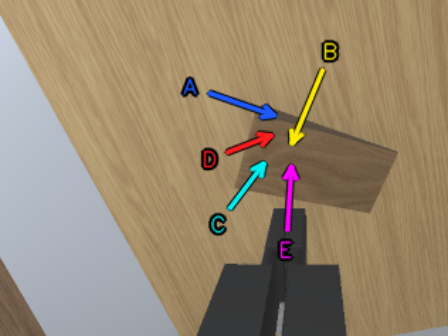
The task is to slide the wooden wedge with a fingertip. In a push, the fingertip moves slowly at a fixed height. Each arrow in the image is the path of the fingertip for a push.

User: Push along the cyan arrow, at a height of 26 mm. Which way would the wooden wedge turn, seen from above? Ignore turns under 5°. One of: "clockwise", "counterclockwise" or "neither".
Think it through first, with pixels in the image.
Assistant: The push goes from [230, 208] to [263, 163].
In the image, it goes mostly up.
The center of mass is at [300, 160]. Projected to the push's height, it's at [299, 166].
The push's line passes left of the center of mass.
Pushing up, left of the center of mass, turns it clockwise.
Answer: clockwise
